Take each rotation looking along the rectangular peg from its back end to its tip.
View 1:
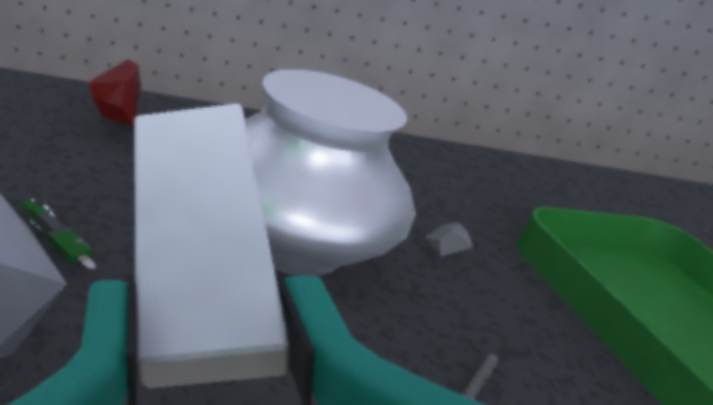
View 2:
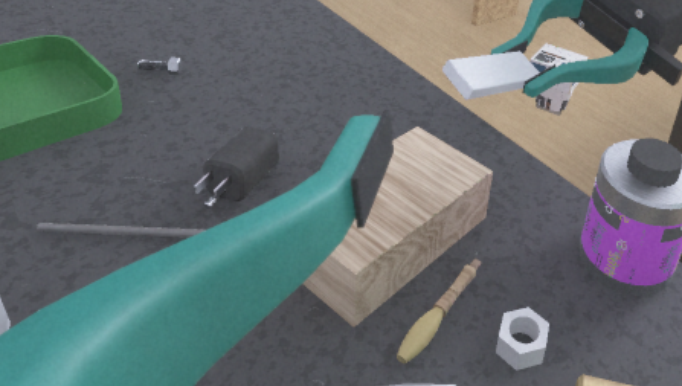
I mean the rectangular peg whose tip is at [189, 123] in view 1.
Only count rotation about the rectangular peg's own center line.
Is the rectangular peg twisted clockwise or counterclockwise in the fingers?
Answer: counterclockwise
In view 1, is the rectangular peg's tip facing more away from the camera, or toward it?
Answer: away
